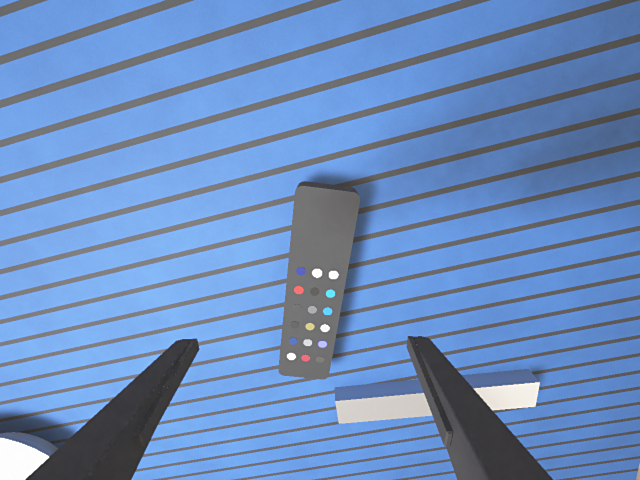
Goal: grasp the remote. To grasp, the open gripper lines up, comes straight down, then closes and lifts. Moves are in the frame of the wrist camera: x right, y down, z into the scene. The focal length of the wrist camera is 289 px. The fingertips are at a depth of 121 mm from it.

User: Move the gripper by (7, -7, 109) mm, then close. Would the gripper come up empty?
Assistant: No
